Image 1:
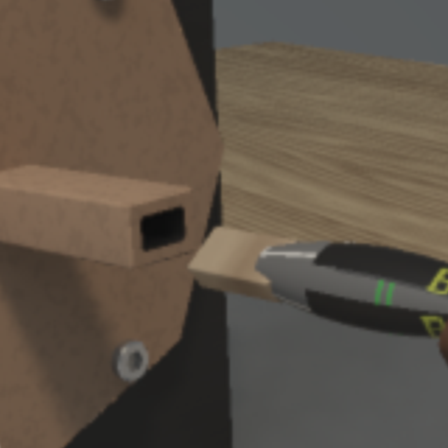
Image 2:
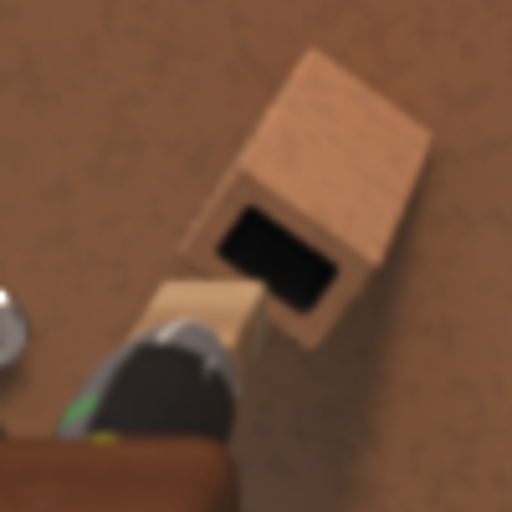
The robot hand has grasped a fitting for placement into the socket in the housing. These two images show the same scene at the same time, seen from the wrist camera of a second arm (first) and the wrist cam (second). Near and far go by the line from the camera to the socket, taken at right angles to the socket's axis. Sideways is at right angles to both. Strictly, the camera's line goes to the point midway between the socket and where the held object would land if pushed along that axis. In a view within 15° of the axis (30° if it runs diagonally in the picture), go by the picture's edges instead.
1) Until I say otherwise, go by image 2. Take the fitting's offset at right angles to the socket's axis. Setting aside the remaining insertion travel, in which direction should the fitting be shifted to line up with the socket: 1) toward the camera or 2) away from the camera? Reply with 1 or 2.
1
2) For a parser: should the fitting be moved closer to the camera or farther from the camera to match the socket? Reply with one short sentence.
It should be moved closer to the camera.
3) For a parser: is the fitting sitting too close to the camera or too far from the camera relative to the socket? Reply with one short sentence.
It is too far from the camera.
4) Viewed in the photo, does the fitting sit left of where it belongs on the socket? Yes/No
Yes
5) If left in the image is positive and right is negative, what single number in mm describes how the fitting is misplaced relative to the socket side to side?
+1.9 mm
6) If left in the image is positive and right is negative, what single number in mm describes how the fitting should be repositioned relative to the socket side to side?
-1.9 mm
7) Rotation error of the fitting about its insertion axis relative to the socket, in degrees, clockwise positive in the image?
-37.6
